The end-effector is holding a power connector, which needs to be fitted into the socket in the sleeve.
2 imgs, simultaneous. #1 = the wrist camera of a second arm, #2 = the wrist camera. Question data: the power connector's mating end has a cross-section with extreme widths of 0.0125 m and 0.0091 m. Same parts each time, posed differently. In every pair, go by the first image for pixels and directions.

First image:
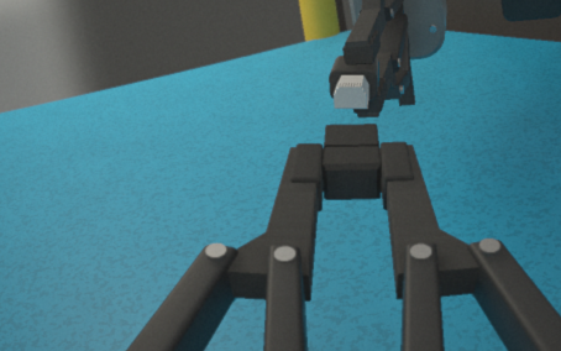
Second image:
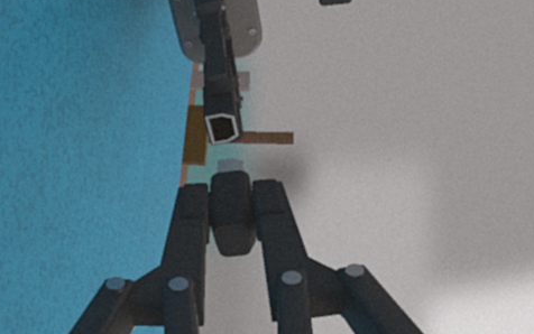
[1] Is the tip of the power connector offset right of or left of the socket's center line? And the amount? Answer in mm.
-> 0 mm

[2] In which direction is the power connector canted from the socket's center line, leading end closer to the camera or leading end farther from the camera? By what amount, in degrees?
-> 3° closer

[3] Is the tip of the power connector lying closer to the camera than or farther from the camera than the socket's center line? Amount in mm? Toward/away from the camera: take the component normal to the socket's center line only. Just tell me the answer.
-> 2 mm closer

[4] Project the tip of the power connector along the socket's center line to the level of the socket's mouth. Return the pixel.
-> (350, 134)

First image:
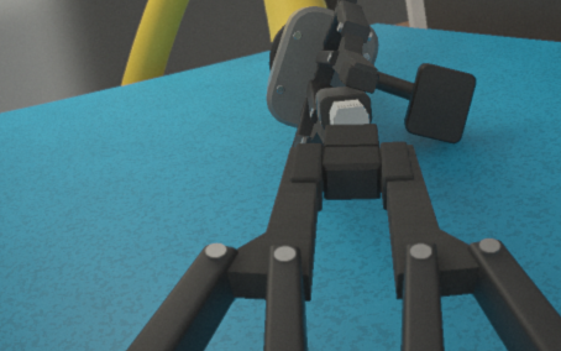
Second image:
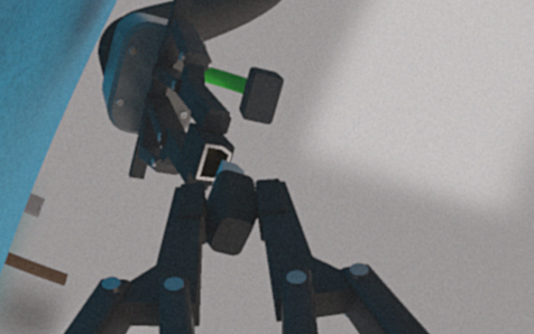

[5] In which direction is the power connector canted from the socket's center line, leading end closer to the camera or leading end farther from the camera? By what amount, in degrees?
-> 16° closer

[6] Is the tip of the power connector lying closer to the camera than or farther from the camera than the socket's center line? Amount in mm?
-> 2 mm closer

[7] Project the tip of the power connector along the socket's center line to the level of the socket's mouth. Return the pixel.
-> (351, 136)
